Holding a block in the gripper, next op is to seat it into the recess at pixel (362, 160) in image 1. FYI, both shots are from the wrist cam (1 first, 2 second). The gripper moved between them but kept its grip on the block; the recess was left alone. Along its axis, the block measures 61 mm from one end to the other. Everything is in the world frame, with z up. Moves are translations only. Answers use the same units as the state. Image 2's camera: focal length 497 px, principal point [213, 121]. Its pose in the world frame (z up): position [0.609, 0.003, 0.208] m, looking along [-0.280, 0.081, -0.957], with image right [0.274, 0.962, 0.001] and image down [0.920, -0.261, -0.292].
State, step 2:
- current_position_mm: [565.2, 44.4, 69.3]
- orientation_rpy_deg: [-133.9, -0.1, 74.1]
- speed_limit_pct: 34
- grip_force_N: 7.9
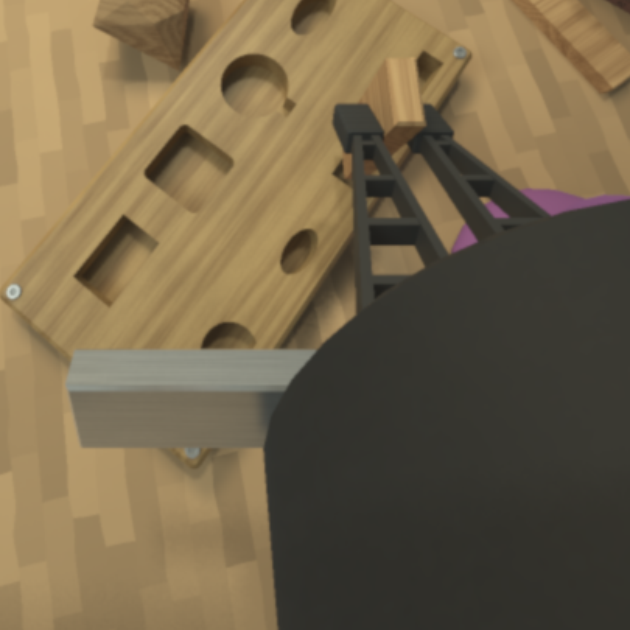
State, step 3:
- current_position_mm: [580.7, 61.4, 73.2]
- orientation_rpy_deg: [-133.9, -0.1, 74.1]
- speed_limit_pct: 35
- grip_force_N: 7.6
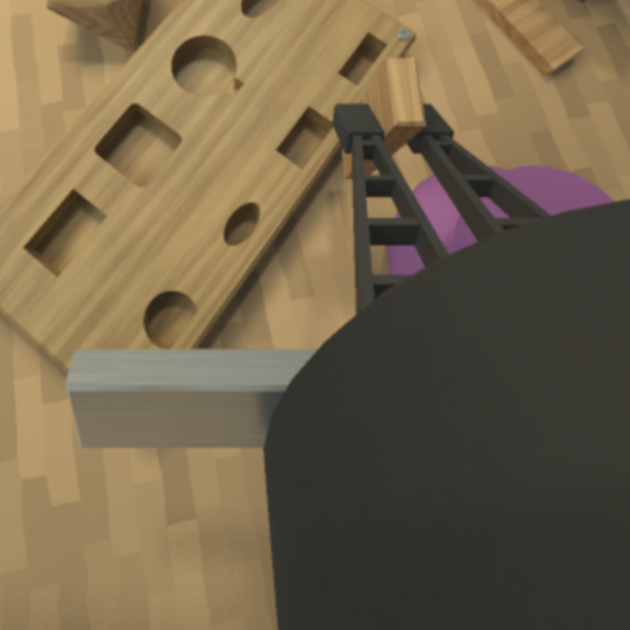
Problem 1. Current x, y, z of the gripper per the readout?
[580.7, 61.4, 73.2]
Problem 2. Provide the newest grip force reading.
7.6 N
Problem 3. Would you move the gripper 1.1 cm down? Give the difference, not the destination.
[0.0, 0.0, -11.0]
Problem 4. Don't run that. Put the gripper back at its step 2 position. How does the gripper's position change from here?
[-15.5, -17.0, -3.9]
